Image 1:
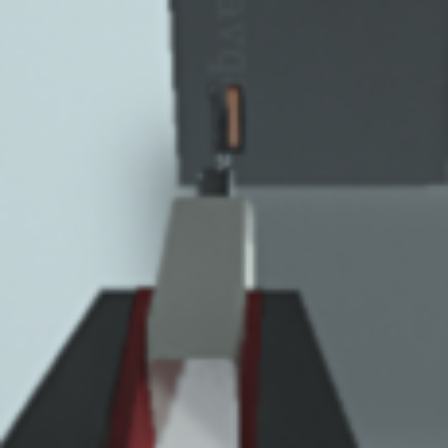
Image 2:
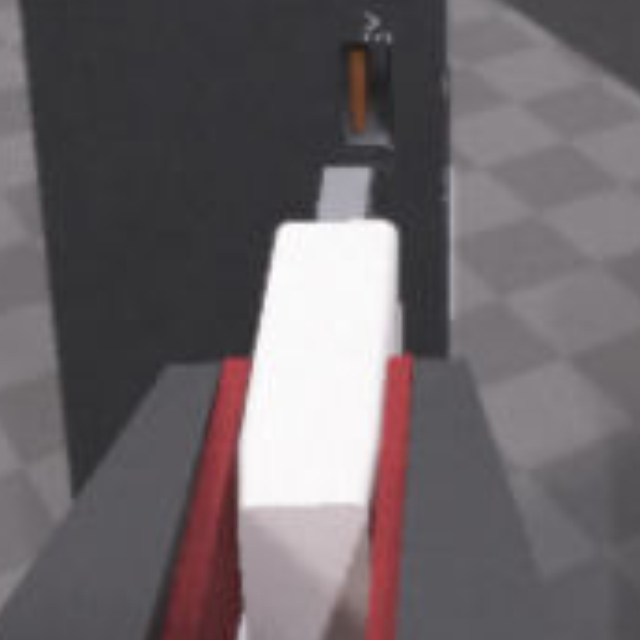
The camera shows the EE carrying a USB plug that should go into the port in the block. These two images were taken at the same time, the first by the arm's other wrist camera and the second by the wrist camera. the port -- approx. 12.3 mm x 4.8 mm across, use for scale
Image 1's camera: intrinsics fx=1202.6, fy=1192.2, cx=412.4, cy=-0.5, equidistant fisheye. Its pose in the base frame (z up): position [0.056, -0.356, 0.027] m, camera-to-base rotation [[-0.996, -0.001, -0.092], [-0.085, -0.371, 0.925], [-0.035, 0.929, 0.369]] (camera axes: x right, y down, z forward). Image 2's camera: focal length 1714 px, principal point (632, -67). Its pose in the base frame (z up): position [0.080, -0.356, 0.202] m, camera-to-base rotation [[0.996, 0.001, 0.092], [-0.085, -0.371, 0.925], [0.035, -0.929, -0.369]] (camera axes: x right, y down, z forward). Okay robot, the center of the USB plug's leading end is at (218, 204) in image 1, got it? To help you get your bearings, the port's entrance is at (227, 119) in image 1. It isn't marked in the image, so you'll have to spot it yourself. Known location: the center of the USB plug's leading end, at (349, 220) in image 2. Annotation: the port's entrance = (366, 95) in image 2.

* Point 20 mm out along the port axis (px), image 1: (220, 183)
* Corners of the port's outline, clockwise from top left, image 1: (211, 85), (241, 85), (243, 153), (214, 153)
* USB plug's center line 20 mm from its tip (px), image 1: (209, 281)
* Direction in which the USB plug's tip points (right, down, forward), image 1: [-0.09, -0.33, 0.94]
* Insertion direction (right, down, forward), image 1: [-0.08, -0.37, 0.92]
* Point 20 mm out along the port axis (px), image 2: (354, 188)
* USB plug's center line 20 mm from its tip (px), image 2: (333, 352)
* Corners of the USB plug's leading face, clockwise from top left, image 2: (323, 166), (371, 166), (374, 272), (327, 273)
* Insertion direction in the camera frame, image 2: [-0.08, -0.37, 0.92]
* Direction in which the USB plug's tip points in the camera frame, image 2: [-0.08, -0.41, 0.91]
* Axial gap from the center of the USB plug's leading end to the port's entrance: 25.9 mm
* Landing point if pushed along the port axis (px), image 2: (365, 95)
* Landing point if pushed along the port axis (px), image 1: (227, 119)
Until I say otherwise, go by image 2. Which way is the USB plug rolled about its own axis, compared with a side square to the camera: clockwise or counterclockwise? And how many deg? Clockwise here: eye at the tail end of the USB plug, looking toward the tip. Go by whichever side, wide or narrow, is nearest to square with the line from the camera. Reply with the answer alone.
7° counterclockwise
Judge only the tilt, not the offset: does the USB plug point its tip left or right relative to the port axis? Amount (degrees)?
0°
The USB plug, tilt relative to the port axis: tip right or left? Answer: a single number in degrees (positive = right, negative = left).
0
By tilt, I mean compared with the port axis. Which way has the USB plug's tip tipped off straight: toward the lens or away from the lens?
Toward the lens, by 2°.
